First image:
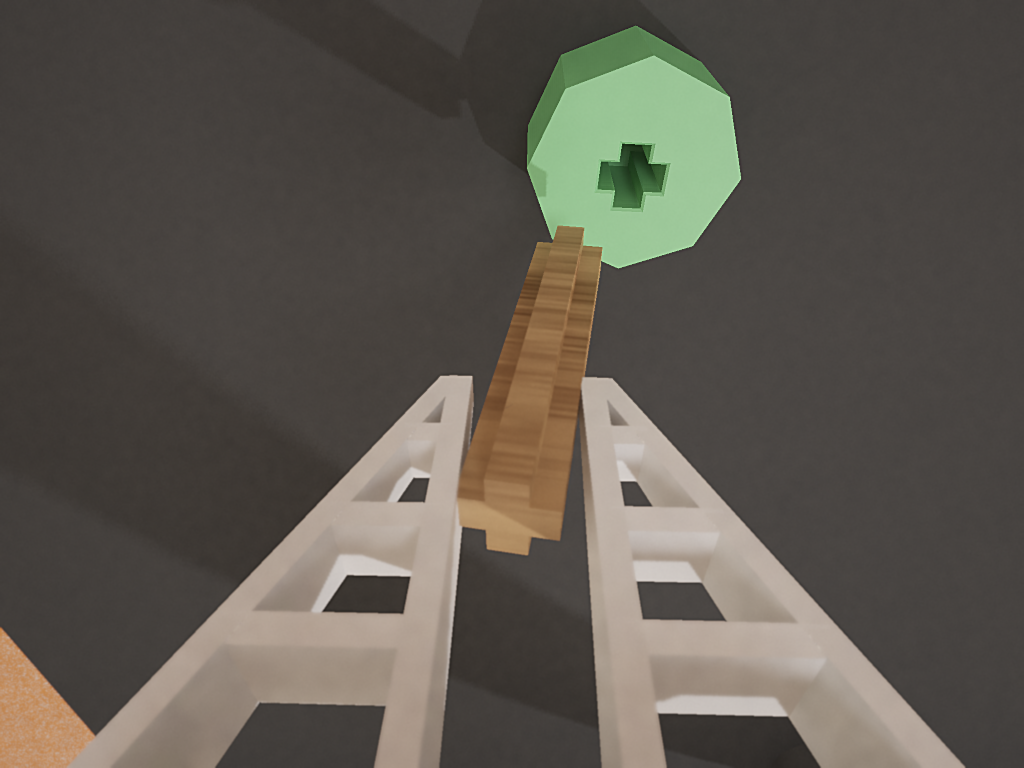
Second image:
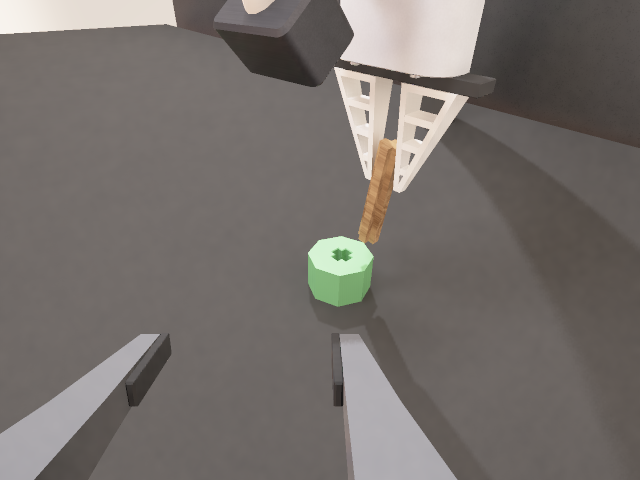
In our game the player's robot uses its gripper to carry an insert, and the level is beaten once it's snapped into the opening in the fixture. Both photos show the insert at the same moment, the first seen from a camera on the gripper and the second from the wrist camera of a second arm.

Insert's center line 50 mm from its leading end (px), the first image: (526, 435)
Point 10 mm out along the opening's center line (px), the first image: (638, 199)

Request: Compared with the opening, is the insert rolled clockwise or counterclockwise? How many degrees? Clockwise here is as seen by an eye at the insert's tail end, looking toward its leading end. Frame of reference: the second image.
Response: Counterclockwise, 2.5 degrees

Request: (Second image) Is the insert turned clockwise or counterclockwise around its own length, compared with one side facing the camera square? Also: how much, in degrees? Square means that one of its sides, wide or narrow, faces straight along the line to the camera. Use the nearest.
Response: Clockwise, 32.3 degrees
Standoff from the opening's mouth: 16 mm
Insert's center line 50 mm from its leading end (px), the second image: (385, 167)
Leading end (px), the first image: (569, 256)

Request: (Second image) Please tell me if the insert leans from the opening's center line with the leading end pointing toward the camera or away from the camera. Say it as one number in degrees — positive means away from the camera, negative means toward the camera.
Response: 6.3

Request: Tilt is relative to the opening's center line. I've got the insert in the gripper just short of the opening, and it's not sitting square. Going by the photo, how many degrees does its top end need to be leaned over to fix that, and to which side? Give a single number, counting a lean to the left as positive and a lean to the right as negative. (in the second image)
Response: 6.2°

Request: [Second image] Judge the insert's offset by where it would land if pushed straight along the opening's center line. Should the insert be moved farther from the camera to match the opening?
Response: Yes

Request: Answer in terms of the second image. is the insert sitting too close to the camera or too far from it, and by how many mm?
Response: too close to the camera, 1 mm
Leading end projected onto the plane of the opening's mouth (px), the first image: (565, 219)
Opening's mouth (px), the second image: (341, 254)
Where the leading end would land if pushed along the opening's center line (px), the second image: (365, 257)
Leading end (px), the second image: (367, 237)
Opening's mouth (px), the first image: (631, 178)
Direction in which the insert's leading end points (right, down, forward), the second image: [-0.11, 0.74, 0.67]
